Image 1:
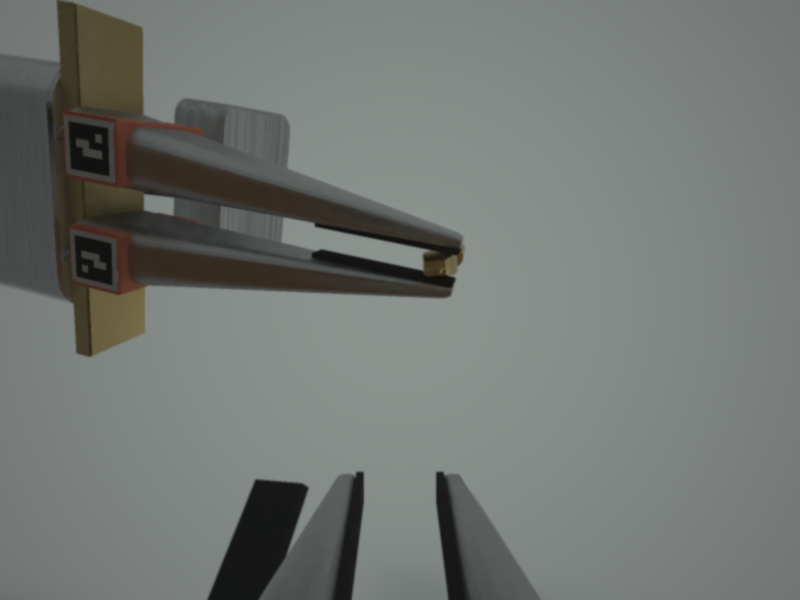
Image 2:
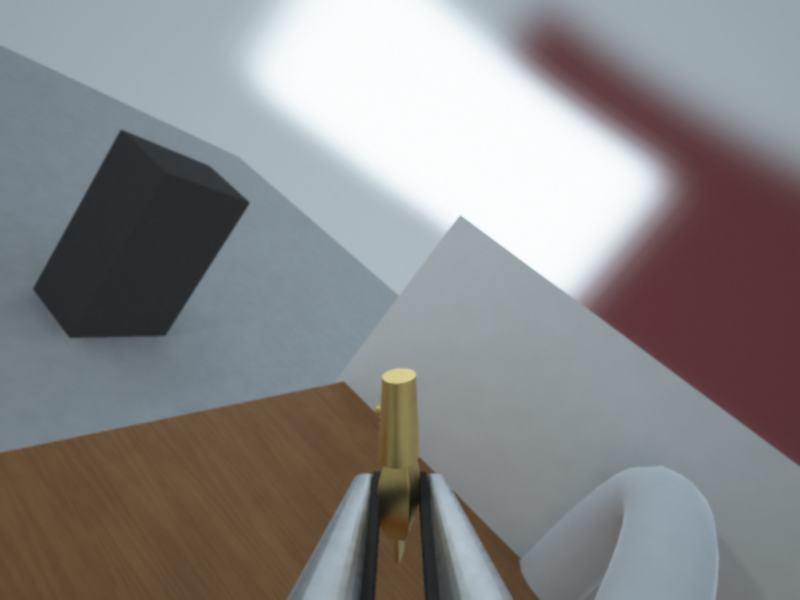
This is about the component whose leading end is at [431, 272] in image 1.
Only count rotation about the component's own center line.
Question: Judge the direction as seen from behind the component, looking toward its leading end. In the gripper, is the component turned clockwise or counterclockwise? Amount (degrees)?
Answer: clockwise, 15°

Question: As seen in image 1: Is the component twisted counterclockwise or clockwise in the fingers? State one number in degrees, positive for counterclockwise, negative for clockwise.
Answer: 15

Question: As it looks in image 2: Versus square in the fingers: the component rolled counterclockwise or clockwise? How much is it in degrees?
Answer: clockwise, 15°

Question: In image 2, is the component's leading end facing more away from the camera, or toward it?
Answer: away

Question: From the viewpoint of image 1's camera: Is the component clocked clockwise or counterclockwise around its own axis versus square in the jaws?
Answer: counterclockwise
